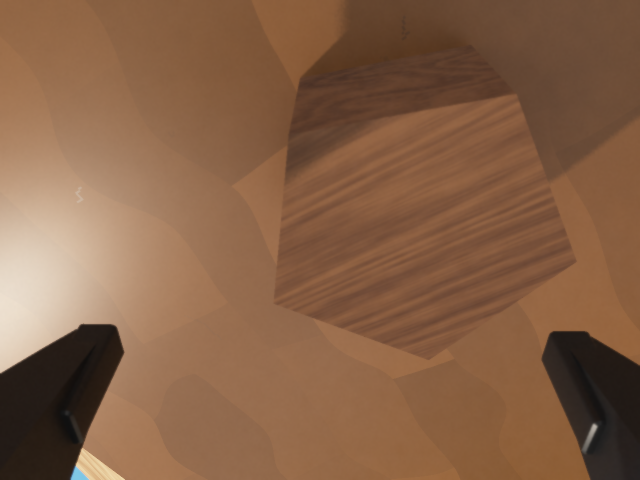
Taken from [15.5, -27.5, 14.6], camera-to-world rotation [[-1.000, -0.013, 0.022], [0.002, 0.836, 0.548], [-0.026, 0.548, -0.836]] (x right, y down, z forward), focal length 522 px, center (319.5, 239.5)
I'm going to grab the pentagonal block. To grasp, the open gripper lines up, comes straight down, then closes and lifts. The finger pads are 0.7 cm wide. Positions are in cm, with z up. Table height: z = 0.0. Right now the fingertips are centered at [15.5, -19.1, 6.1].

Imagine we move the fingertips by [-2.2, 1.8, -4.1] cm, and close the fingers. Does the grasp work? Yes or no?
No
